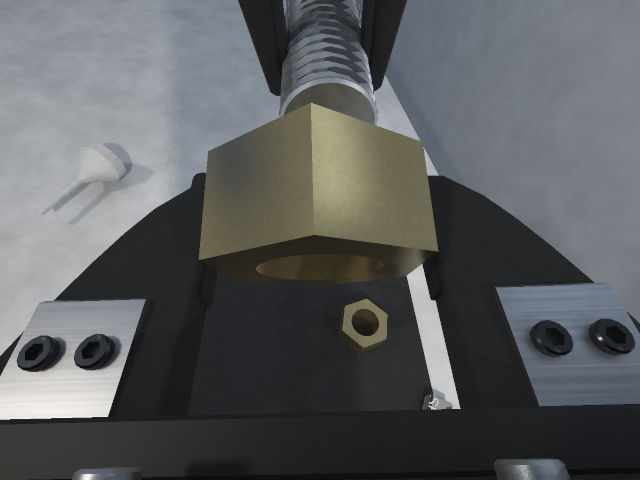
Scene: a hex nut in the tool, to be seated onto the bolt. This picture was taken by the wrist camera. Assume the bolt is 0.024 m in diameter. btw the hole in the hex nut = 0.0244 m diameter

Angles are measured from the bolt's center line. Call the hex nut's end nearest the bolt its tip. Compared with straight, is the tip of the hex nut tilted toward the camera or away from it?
The tip is tilted 14° toward the camera.
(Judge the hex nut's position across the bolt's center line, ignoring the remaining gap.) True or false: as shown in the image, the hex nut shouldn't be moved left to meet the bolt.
True
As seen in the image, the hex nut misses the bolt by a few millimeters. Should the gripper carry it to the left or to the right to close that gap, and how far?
To the right, 3.1 mm
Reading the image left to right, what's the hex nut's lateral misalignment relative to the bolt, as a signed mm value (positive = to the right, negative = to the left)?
-3.1 mm
